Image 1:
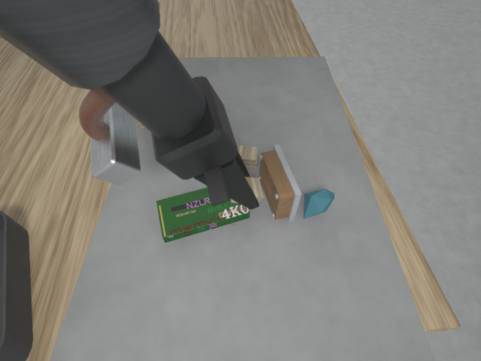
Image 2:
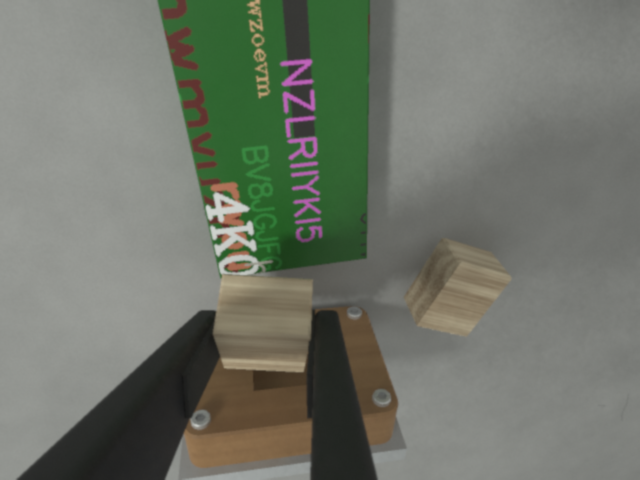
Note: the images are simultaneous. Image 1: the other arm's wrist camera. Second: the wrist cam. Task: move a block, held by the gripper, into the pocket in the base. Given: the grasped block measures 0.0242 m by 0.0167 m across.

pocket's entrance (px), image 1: (267, 184)
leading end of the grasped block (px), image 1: (258, 191)
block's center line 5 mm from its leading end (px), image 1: (254, 190)
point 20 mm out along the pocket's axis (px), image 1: (251, 188)
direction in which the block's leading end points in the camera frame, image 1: [0.88, 0.08, 0.46]
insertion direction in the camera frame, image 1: [0.97, -0.19, 0.14]
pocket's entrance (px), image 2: (289, 365)
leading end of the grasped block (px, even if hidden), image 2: (266, 344)
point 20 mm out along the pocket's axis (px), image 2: (288, 323)
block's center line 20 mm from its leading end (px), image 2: (265, 321)
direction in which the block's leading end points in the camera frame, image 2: [-0.09, 0.52, 0.85]
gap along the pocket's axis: 14.2 mm
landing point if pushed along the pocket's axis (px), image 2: (268, 374)
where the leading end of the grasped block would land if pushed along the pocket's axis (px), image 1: (270, 188)
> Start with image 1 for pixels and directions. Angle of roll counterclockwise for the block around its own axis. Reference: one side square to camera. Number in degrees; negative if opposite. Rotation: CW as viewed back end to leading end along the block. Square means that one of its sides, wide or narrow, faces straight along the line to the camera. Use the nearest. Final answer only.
30
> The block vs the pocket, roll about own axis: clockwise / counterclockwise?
clockwise
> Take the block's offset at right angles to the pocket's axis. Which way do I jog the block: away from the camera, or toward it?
away
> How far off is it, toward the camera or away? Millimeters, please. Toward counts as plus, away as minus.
+6.3 mm
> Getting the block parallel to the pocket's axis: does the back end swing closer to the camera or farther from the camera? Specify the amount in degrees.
21° farther
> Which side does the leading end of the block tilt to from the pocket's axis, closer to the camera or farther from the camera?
farther
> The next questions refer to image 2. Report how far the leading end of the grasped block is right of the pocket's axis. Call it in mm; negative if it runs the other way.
-7.3
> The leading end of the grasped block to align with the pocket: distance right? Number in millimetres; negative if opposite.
7.3
